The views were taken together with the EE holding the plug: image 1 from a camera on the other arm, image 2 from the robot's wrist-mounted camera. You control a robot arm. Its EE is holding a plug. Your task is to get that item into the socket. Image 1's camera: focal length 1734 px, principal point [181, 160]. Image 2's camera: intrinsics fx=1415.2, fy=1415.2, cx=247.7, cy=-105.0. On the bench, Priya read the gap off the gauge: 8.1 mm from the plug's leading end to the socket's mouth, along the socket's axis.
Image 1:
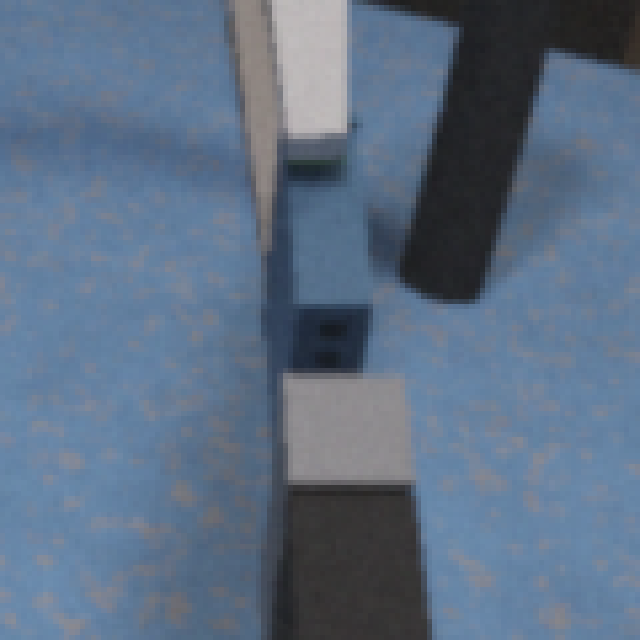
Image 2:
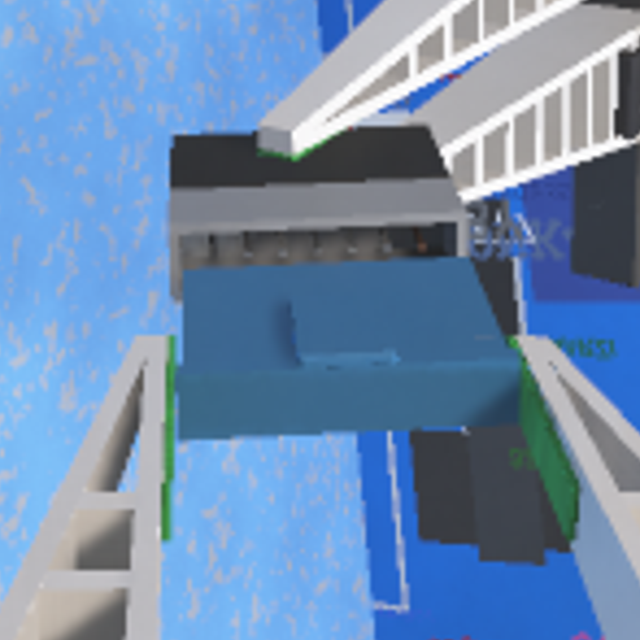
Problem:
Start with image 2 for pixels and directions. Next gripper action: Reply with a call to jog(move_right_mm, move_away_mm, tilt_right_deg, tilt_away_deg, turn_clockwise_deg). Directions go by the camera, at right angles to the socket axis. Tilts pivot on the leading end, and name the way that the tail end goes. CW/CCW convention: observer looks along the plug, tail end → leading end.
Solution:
jog(-0.2, 0.0, 0, 0, 0)

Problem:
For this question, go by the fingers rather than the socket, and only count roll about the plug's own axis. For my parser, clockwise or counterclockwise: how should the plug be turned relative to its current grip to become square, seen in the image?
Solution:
clockwise

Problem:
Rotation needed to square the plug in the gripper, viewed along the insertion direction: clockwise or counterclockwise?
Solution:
Clockwise
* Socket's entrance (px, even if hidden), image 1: [325, 488]
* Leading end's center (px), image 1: [320, 411]
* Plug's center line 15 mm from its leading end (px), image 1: [310, 283]
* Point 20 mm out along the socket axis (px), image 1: [313, 310]
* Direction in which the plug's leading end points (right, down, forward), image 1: [0.01, 0.75, -0.67]
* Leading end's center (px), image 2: [327, 288]
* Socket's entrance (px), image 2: [318, 257]
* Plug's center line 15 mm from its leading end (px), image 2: [340, 358]
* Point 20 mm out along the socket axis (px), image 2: [335, 342]
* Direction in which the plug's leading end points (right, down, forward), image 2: [-0.04, -0.20, 0.98]
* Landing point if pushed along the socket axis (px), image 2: [321, 257]
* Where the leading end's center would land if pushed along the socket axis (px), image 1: [325, 487]
